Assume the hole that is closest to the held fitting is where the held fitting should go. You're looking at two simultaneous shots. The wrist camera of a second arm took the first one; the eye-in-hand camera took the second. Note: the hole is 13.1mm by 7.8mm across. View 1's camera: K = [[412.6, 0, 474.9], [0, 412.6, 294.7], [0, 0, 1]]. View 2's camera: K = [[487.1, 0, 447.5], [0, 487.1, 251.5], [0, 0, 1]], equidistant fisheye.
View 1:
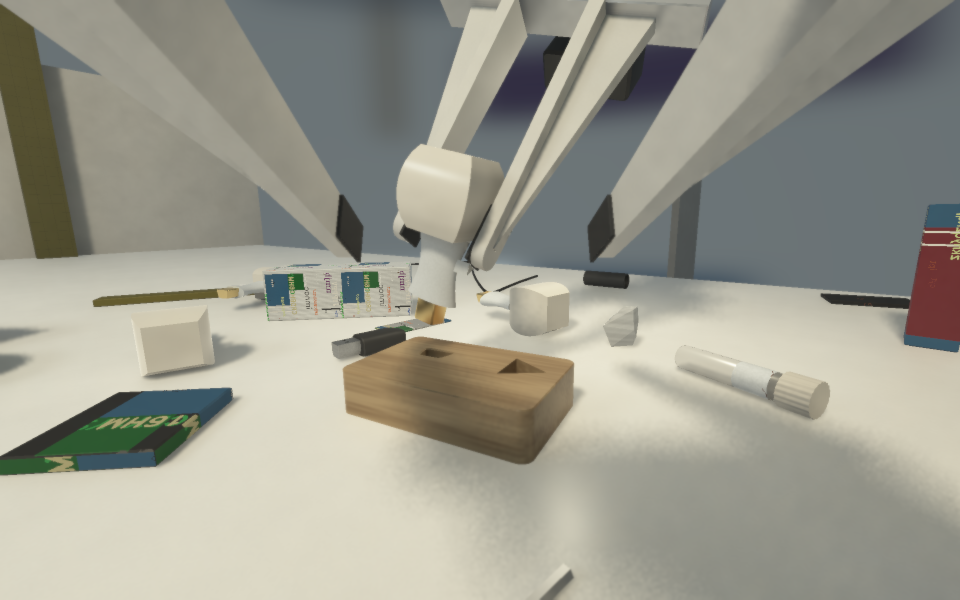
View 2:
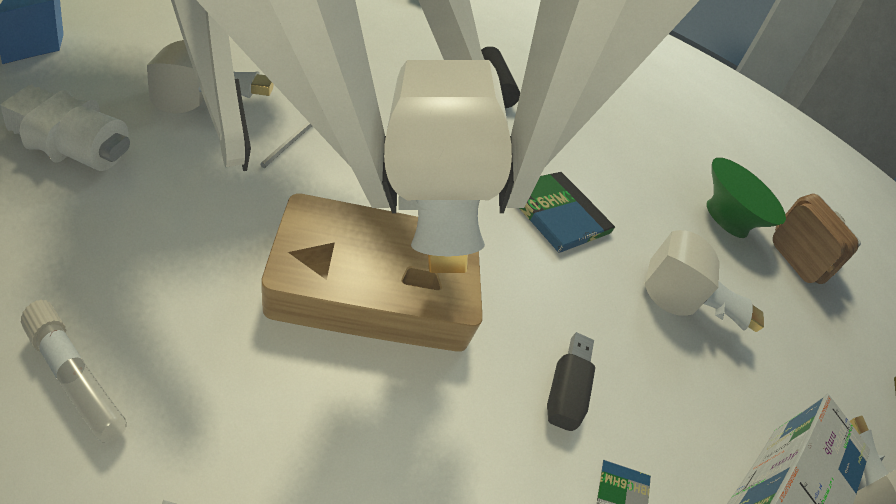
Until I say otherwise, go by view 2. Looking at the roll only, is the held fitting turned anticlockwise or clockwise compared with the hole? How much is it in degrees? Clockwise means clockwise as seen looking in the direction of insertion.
0°
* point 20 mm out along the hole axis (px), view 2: (437, 237)
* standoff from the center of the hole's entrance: 12.1 mm
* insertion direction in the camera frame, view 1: [0.01, 0.98, 0.19]
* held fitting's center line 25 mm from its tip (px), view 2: (448, 206)
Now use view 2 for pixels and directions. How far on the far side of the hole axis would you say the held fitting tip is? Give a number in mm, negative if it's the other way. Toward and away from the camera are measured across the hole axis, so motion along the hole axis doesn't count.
-2.0
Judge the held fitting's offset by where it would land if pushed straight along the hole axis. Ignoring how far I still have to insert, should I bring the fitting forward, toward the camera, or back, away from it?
I should bring it back.
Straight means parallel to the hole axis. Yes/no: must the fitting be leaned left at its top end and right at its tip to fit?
no
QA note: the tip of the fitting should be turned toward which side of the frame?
Left
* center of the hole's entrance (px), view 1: (434, 352)
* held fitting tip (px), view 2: (448, 265)
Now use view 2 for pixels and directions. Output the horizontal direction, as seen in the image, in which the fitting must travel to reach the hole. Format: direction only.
left
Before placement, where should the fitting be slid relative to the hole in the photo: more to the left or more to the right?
It should be slid more to the left.
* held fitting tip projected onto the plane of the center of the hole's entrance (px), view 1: (428, 348)
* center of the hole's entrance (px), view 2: (422, 277)
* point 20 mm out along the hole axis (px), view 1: (433, 303)
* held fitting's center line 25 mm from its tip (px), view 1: (439, 260)
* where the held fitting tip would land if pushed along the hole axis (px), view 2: (438, 288)
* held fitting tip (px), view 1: (427, 319)
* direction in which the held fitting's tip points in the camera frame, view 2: [0.00, 0.69, 0.72]
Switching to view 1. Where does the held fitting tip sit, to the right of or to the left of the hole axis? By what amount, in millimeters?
left, 2.6 mm
